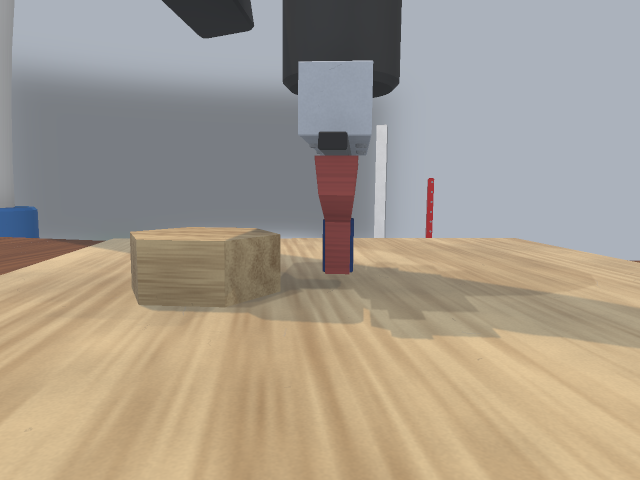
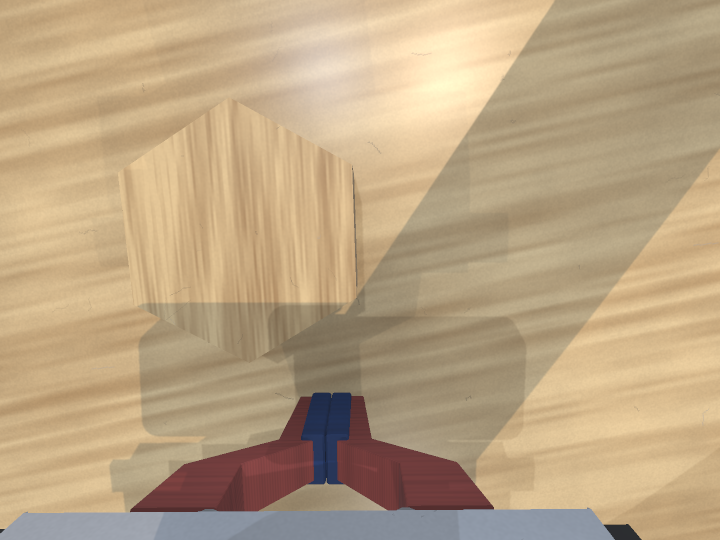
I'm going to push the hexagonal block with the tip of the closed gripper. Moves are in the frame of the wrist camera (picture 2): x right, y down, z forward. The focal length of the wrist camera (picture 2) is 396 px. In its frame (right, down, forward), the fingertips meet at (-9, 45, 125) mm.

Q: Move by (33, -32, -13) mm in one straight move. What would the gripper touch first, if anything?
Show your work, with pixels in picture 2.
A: Path of the gripper's tip: (332, 412) to (445, 315)
Height above the table: 6 mm to 15 mm
Nothing is in the way.
Answer: Nothing
